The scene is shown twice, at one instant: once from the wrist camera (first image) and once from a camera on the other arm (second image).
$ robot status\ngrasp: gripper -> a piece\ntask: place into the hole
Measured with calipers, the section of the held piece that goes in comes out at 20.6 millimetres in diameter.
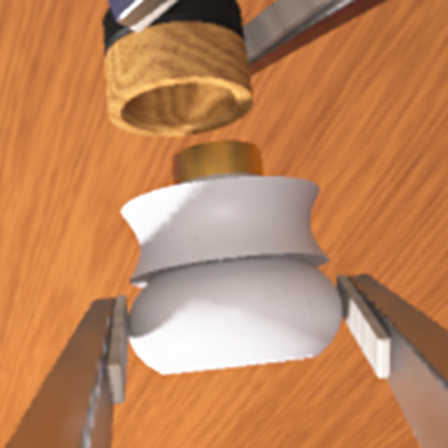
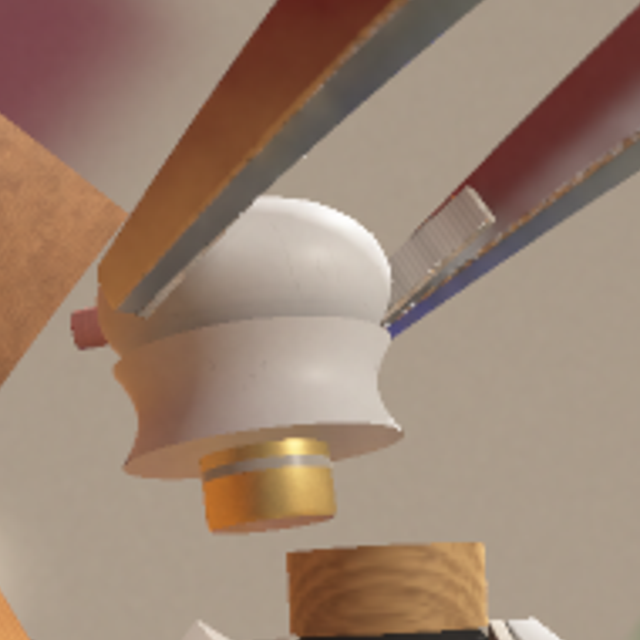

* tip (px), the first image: (215, 153)
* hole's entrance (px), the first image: (181, 109)
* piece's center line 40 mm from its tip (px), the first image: (236, 327)
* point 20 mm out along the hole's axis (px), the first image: (190, 198)
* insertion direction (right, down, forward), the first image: [-0.10, -0.99, 0.13]
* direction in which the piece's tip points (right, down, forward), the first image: [-0.11, -0.99, 0.05]
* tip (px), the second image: (272, 524)
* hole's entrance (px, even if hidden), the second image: (385, 548)
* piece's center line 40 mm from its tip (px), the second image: (242, 284)
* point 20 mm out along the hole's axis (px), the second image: (377, 420)
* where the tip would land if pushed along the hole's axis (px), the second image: (274, 554)
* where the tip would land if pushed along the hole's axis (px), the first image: (213, 134)

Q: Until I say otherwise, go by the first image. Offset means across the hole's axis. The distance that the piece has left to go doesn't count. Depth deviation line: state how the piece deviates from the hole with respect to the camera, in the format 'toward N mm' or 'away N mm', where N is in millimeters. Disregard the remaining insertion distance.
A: away 16 mm

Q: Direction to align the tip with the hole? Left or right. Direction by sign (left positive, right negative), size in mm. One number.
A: 6

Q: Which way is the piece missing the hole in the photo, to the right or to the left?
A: It's missing it to the right.

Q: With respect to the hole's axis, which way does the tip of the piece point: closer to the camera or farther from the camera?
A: closer

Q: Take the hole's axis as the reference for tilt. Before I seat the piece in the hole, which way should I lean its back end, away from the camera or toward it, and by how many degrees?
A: Toward the camera, by 5 degrees.

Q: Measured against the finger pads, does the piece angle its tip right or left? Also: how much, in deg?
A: left, 1 deg
